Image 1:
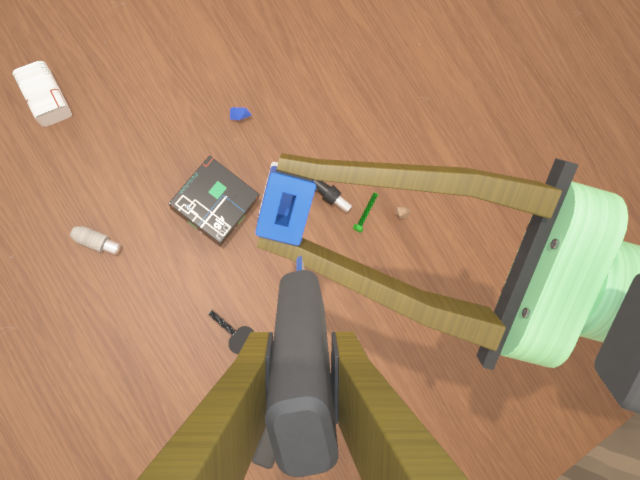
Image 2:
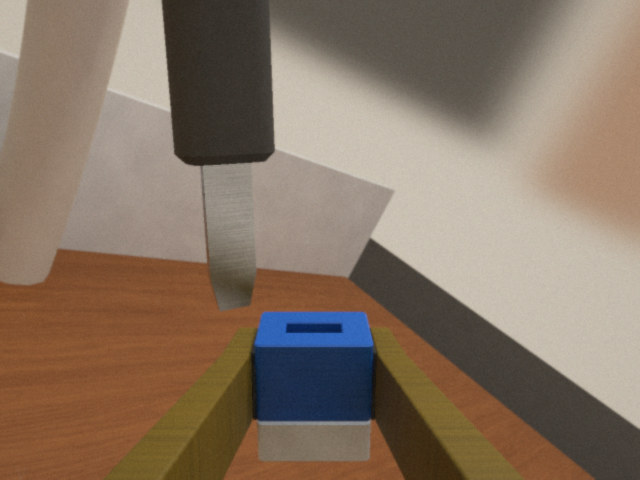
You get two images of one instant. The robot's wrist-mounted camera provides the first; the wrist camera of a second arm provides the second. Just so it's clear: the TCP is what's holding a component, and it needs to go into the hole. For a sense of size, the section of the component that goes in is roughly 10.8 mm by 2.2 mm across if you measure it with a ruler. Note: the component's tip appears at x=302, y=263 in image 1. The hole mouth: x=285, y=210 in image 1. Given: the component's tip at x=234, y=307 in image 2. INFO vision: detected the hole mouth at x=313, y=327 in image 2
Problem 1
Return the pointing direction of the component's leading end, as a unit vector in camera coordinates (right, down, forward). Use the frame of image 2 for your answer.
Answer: [0.02, 0.97, 0.24]
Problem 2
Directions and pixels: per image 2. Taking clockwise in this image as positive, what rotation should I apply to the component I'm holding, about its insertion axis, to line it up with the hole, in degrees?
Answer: +27°
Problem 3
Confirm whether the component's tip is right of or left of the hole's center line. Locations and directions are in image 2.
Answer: left
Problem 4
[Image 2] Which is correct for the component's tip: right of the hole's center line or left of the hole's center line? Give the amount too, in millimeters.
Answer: left, 19.3 mm
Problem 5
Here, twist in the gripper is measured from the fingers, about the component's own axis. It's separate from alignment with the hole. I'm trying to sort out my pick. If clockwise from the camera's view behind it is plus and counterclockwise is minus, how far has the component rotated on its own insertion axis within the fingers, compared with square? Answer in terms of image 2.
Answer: -12°
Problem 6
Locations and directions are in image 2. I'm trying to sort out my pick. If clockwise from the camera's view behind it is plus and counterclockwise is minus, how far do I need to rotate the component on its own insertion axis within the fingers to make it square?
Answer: 12°
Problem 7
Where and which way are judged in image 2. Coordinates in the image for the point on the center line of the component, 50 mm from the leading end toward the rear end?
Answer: x=220, y=82
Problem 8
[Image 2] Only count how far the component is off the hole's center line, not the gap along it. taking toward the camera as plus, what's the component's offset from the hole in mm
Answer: +10.5 mm
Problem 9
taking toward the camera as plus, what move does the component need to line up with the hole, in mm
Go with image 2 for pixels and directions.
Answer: -10.5 mm
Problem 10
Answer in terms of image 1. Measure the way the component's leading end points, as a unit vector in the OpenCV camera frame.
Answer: [-0.02, -0.30, 0.95]
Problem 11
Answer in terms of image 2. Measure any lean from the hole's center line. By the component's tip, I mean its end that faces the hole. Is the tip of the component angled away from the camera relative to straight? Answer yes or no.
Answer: no
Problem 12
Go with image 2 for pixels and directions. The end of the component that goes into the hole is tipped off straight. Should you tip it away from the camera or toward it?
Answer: away
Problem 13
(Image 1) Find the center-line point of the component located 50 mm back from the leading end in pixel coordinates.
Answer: x=302, y=314
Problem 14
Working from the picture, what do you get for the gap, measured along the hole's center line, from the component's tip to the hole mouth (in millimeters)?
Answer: 10.5 mm
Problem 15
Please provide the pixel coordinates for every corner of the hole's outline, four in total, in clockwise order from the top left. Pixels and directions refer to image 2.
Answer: x=286, y=322, x=341, y=322, x=342, y=332, x=285, y=332
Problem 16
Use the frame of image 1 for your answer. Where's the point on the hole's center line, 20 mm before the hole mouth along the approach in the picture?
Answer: x=285, y=222
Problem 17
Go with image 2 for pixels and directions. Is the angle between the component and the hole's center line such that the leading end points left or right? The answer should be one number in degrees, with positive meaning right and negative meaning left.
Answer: +1
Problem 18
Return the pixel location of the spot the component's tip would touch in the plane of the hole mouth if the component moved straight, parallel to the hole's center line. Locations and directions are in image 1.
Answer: x=301, y=255
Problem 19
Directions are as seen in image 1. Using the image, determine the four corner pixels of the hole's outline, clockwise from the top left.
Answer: x=282, y=192, x=296, y=196, x=287, y=227, x=274, y=224
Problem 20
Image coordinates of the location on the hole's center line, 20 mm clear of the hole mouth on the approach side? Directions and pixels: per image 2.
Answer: x=313, y=253
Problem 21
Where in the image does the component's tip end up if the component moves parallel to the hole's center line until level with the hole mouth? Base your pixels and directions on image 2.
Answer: x=236, y=348
